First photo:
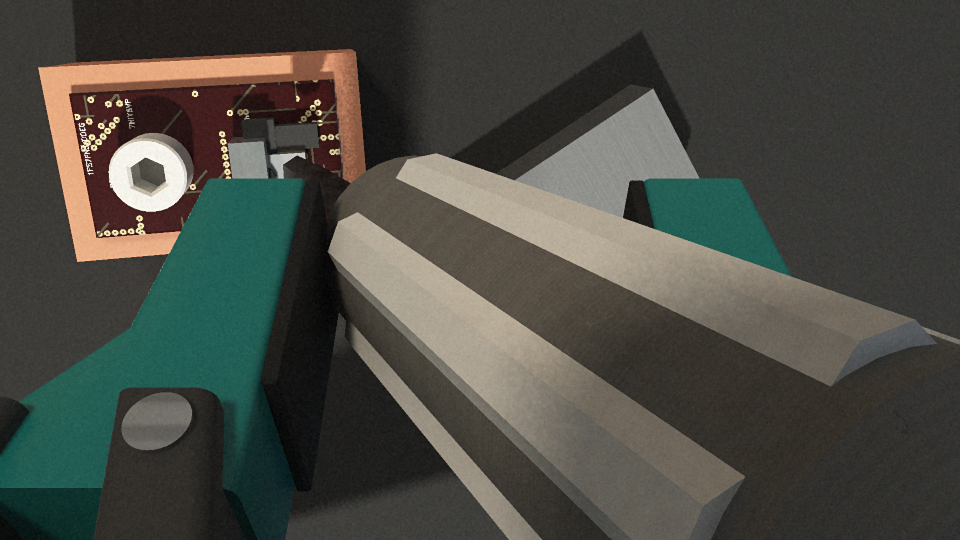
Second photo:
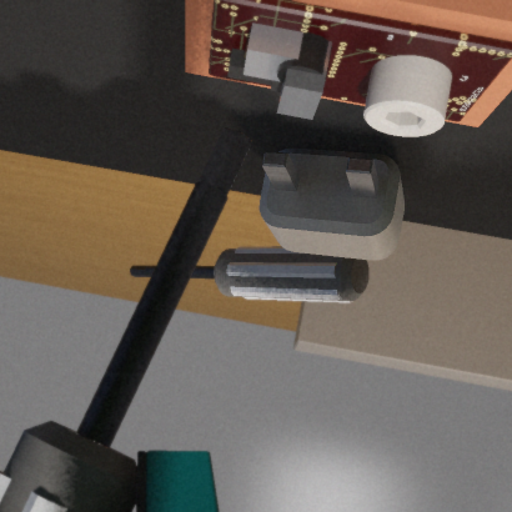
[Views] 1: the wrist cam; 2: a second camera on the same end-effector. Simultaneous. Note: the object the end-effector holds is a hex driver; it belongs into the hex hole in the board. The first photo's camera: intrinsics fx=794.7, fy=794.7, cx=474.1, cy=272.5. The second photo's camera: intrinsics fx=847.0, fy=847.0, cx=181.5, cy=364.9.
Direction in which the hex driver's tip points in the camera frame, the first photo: [-0.41, -0.26, 0.87]
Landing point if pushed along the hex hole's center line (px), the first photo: (299, 164)
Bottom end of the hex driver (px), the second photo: (237, 136)
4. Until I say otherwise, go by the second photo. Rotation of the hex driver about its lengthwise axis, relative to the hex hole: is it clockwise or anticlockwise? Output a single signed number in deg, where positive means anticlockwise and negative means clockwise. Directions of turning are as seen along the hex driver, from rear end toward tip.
-2
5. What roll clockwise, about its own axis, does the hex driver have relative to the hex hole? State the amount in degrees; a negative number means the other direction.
2
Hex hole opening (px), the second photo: (403, 121)
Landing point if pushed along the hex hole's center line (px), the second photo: (246, 91)
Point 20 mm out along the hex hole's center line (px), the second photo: (382, 240)
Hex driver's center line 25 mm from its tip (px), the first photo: (336, 198)
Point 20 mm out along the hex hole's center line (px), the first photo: (120, 199)
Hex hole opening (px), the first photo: (147, 175)
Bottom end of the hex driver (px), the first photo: (297, 171)
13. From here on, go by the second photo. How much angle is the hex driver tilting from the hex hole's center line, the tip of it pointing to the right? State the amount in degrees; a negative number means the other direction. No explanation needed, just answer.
14
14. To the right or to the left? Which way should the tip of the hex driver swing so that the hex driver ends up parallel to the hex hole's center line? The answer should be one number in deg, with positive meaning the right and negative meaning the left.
-14
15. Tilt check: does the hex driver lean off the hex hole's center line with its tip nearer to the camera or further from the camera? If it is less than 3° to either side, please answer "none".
none
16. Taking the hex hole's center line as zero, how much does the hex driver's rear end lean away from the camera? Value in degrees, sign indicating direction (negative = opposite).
-1
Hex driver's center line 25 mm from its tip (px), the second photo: (171, 274)
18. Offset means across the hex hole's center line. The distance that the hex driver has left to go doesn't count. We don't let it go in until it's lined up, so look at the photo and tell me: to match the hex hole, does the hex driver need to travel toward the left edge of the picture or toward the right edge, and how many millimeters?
Toward the right edge, 26 mm
